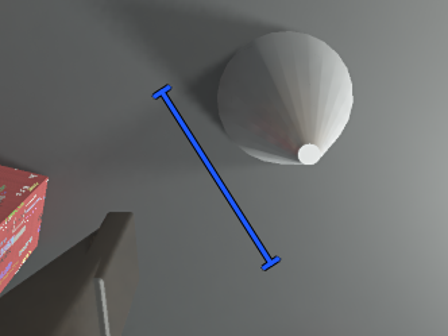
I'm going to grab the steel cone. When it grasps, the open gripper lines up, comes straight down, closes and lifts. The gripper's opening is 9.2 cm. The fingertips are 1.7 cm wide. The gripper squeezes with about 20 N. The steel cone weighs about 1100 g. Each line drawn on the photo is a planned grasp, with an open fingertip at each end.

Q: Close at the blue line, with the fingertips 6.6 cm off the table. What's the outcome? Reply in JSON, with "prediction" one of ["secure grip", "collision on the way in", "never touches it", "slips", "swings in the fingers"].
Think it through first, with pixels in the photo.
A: Open fingertips: [161, 91] and [270, 263]
Way in: clear.
Between the pads: nothing. They close 1.9 cm to the side of it.
Answer: {"prediction": "never touches it"}
